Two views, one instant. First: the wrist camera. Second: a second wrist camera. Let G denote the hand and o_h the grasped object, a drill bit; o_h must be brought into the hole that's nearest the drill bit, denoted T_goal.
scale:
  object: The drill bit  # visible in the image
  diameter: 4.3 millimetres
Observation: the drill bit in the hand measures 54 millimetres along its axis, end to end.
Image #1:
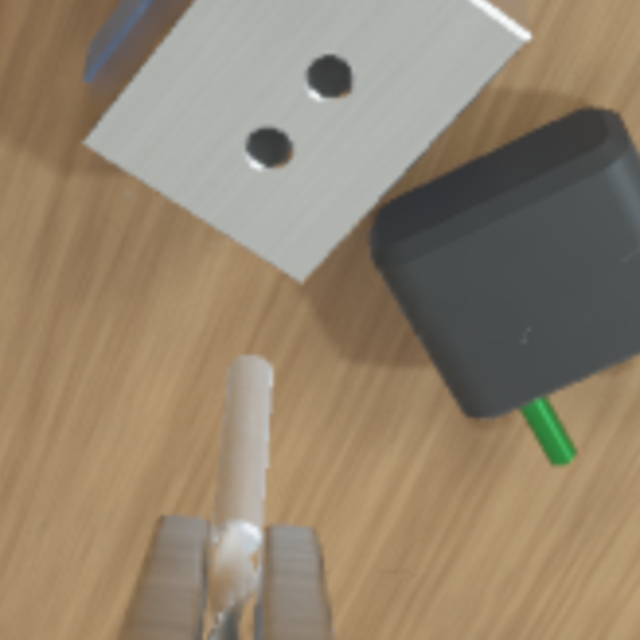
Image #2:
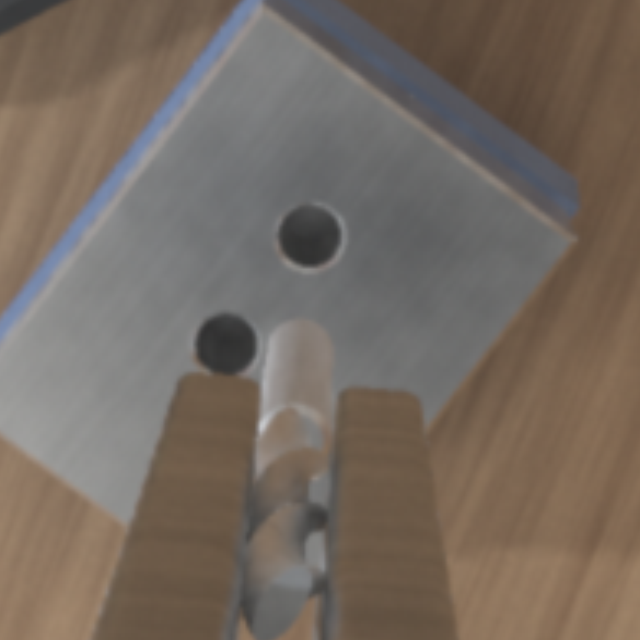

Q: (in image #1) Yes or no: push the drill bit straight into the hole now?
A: Yes. It's lined up and straight, so guide it straight in.
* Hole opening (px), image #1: (268, 148)
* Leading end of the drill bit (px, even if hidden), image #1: (250, 369)
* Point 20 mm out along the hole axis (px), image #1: (261, 244)
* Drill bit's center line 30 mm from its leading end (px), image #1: (231, 588)
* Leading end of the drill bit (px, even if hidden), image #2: (300, 349)
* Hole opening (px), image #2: (309, 237)
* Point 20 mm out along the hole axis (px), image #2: (305, 284)
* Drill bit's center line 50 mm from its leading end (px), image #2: (283, 577)
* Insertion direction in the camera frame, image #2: [-0.02, -0.13, 0.99]
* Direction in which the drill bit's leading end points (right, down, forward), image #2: [-0.02, -0.13, 0.99]
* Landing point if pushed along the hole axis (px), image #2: (310, 237)
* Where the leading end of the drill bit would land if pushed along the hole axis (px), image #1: (268, 148)
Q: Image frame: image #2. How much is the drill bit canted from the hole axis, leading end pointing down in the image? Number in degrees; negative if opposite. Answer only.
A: 0
